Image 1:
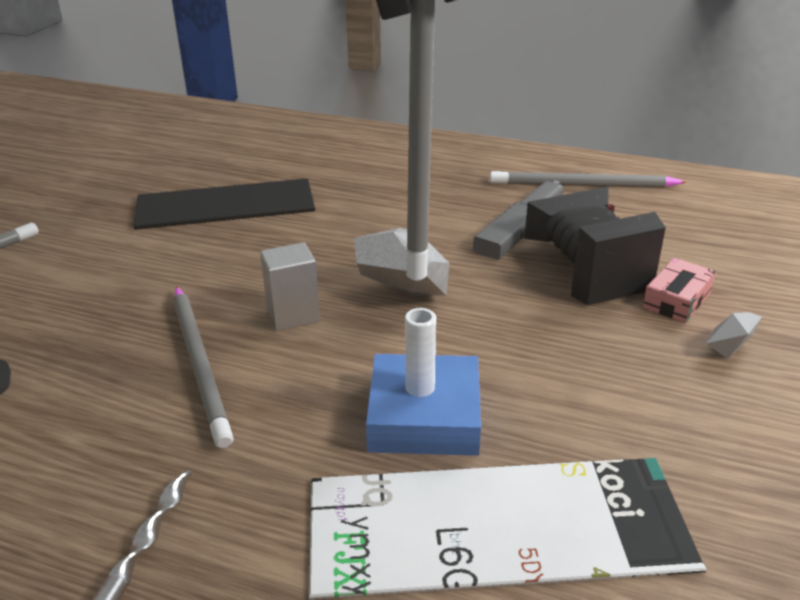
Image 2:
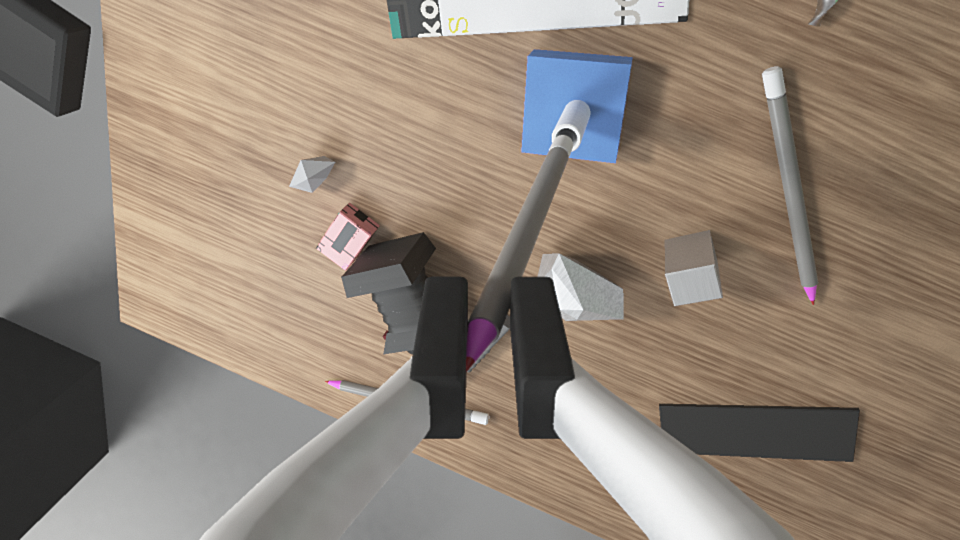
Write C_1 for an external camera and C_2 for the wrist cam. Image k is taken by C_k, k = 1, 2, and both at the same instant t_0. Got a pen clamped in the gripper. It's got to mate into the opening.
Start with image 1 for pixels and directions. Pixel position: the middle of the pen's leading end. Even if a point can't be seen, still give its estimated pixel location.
x=416, y=276
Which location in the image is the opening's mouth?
x=420, y=316
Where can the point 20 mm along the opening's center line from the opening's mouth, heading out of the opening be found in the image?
x=420, y=270
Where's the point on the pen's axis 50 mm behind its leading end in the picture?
x=419, y=141
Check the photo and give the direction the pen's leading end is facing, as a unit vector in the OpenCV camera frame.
[-0.01, 0.85, 0.53]
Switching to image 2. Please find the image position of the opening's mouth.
x=566, y=138
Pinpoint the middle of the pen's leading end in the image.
x=563, y=143
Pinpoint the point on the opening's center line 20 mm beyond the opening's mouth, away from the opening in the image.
x=558, y=157
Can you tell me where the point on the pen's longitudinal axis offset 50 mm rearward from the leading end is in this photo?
x=534, y=210
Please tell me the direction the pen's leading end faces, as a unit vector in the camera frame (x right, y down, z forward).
[0.28, -0.54, 0.79]
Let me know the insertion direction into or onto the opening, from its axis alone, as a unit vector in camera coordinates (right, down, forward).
[0.26, -0.51, 0.82]
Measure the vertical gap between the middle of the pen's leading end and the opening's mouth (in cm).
2.1 cm
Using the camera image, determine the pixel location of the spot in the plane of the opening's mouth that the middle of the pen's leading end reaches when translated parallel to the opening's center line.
x=571, y=125
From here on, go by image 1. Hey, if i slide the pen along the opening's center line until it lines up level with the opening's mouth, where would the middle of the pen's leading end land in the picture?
x=416, y=324
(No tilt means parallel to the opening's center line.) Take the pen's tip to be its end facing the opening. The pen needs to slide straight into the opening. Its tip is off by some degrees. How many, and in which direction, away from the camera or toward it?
3 degrees, toward the camera.
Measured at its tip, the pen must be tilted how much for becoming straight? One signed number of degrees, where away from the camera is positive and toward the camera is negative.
+3°
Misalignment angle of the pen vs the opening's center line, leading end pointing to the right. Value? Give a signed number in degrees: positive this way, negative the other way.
-1
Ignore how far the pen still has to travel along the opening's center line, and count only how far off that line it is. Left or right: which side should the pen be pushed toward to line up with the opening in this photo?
right
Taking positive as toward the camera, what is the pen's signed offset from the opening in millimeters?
+5 mm
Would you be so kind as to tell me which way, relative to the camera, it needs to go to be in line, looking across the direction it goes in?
Away from the camera
